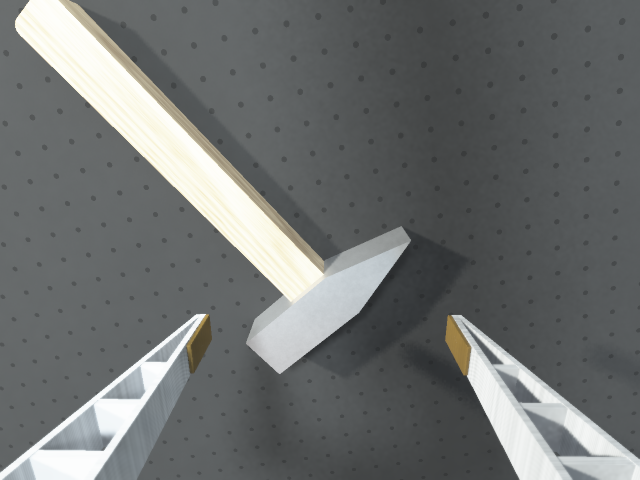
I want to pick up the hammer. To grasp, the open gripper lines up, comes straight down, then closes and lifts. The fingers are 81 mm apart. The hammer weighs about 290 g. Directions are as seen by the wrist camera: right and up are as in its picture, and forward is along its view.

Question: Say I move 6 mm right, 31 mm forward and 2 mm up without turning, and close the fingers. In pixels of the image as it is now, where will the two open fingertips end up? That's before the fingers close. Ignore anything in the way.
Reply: (247, 305) and (436, 305)

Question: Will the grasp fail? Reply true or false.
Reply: true

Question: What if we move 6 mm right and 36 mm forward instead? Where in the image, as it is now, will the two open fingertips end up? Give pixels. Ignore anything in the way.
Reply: (246, 308) and (431, 308)
